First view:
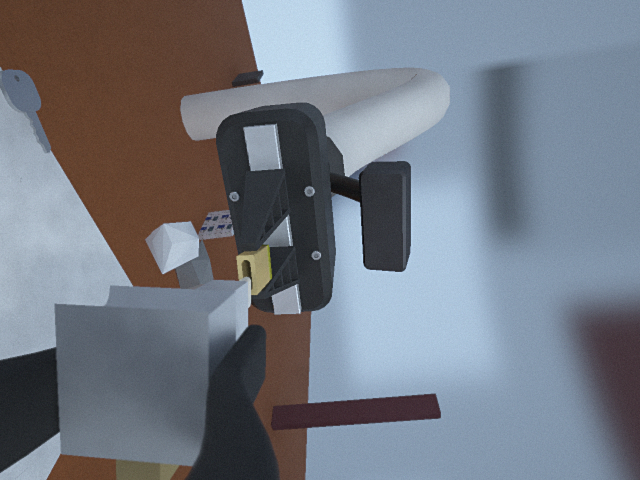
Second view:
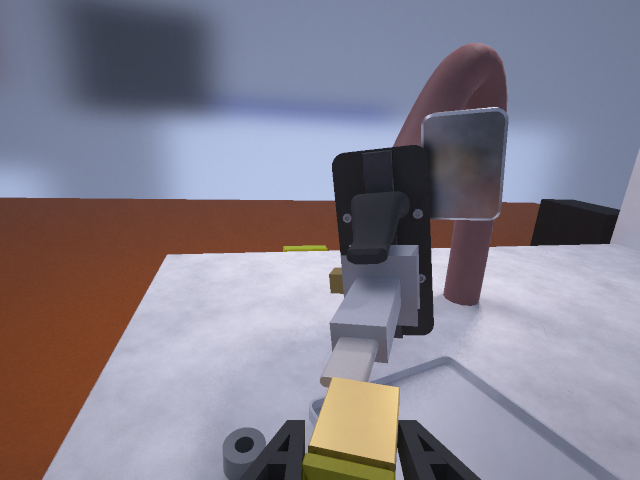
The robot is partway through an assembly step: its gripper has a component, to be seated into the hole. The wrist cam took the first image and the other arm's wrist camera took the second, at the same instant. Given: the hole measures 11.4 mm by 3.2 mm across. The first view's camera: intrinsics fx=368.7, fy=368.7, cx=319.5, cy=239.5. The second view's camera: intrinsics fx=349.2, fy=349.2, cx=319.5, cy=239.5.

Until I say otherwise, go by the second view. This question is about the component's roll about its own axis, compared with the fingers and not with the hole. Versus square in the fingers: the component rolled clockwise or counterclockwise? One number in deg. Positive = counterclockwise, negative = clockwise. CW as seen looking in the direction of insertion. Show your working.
Across its tip, its midline runs from [320, 381] to [364, 387]
Square in the fingers, that would run from [320, 381] to [364, 386]
So it's rolled about 1° counterclockwise
Answer: 1

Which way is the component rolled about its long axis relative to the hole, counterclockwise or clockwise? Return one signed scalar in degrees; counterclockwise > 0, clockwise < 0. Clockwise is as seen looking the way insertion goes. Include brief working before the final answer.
Across its tip, its midline runs from [320, 381] to [364, 387]
Matched to the hole, that would run from [319, 379] to [364, 389]
So it's rolled about 5° clockwise
Answer: -5

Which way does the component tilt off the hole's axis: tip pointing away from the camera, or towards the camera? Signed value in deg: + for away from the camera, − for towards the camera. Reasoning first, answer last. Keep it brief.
Tip at [341, 384]
50 mm back along its center line: [377, 294]
If it were straight, that would be at [368, 295]
The difference has a component of 3.2 px towards the camera
At about 2.57 px/mm, that's 3.2 / 2.57 = 1.2 mm
Its back end leans asin(1.2 / 50) = 1° that way, so its tip points away from the camera
Answer: 1

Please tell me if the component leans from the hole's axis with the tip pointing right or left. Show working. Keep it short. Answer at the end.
Tip at [341, 384]
50 mm back along its center line: [377, 294]
If it were straight, that would be at [368, 295]
The difference has a component of 8.4 px right
At about 2.85 px/mm, that's 8.4 / 2.85 = 2.9 mm
Its back end leans asin(2.9 / 50) = 3° that way, so its tip points left
Answer: Left

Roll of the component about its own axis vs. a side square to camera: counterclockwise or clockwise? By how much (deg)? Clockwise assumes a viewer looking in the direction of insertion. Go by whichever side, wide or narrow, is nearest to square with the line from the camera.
Clockwise, 22 deg

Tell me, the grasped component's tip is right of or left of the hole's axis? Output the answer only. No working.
Left

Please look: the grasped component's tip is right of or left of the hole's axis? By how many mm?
Left, 5.3 mm
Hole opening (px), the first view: [247, 275]
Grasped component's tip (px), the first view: [247, 291]
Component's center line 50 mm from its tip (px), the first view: [181, 345]
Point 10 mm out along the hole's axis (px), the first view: [238, 283]
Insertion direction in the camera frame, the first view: [0.10, -0.16, 0.98]
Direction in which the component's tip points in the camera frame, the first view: [0.09, -0.09, 0.99]
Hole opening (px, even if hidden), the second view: [364, 394]
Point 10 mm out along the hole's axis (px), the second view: [370, 367]
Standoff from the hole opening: 2.1 mm
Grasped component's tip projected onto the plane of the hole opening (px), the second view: [340, 390]
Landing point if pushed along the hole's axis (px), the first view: [248, 290]

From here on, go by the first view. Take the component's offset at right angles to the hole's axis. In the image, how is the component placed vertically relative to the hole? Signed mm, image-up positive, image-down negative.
-5.4 mm
